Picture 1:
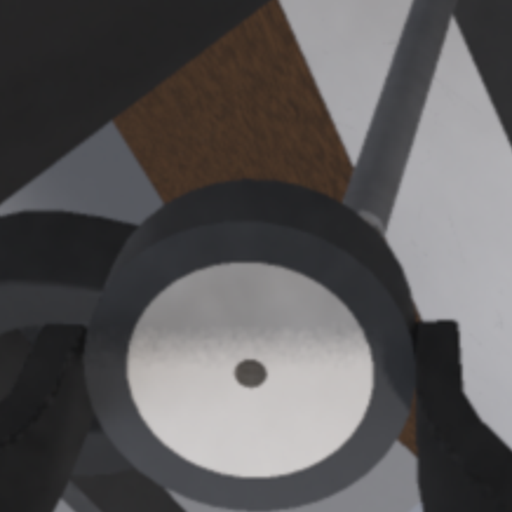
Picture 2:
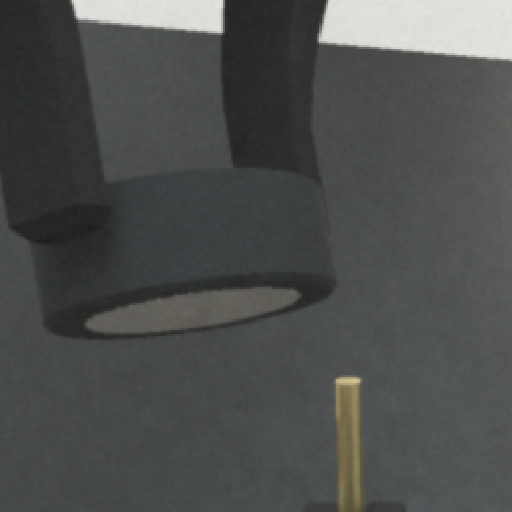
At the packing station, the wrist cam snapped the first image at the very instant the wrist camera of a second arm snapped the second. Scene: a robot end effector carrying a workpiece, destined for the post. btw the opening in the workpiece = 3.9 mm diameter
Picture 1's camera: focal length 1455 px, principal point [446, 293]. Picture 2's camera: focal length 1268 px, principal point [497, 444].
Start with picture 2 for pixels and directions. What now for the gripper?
Swing the workpiece's back end 7 degrees right and 20 degrees closer to the camera, pivoting on its leading end. Move the workpiece 19.1 mm right and 13.0 mm closer to the camera. Then push it straight on.
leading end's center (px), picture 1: [261, 320]
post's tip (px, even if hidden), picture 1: [302, 406]
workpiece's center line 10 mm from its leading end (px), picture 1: [253, 358]
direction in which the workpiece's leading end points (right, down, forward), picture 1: [-0.02, -0.43, 0.90]
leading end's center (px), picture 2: [195, 311]
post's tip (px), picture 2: [348, 380]
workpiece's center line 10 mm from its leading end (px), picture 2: [182, 237]
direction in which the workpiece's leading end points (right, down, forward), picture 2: [0.17, 0.98, -0.02]
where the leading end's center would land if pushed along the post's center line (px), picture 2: [198, 361]
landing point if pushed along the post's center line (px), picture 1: [275, 283]
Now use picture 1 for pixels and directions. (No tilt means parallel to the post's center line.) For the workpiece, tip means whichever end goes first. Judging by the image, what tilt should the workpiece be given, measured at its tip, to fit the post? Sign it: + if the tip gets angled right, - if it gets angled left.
5°
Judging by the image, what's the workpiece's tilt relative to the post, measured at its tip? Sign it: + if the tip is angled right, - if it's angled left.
-5°
